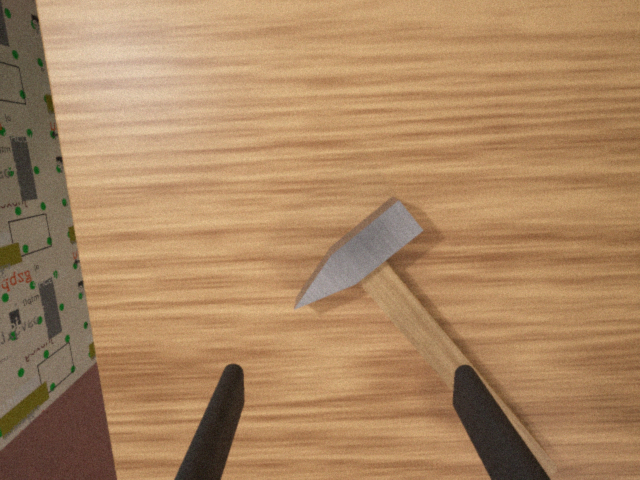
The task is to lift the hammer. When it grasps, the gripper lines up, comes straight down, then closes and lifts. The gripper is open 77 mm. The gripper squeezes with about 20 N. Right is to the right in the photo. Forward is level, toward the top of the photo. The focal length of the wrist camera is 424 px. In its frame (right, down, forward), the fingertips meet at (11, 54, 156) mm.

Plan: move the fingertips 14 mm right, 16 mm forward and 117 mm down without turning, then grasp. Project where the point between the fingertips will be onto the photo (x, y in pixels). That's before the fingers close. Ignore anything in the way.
(359, 264)

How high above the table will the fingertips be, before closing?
7 mm

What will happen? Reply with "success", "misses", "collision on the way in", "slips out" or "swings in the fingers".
success
